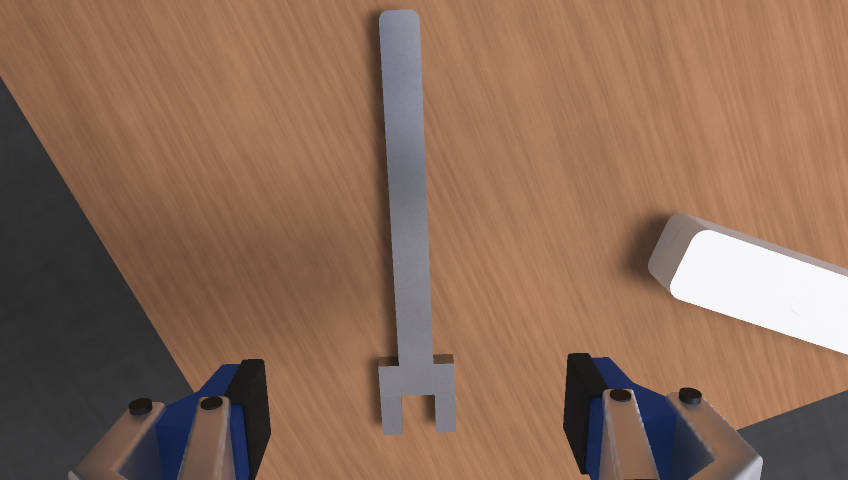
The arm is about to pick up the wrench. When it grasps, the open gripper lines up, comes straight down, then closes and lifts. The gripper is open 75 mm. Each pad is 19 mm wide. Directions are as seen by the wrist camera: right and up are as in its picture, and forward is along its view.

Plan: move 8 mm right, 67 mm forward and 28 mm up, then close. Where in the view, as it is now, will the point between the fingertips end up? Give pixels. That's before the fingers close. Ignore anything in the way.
(441, 269)

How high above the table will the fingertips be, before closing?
23 mm

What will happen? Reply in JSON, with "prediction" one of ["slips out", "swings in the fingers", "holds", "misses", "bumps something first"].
{"prediction": "misses"}
